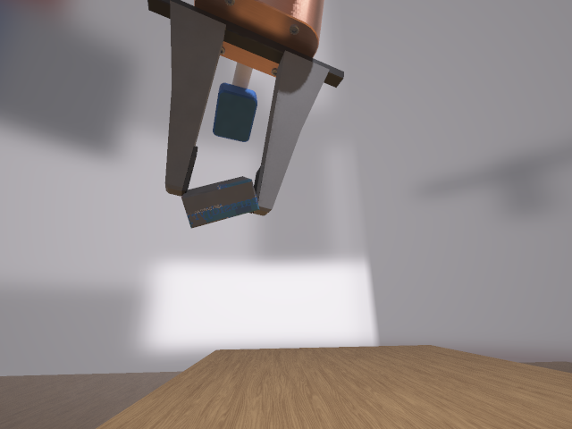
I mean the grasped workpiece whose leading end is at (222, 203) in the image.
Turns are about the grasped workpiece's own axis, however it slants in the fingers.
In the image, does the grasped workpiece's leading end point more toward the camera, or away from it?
Toward

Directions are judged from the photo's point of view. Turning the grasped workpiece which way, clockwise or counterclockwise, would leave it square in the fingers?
Clockwise

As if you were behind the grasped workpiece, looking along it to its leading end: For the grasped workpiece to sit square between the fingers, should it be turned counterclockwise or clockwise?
Counterclockwise

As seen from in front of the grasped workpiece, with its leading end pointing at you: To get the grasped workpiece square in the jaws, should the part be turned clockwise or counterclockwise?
Clockwise
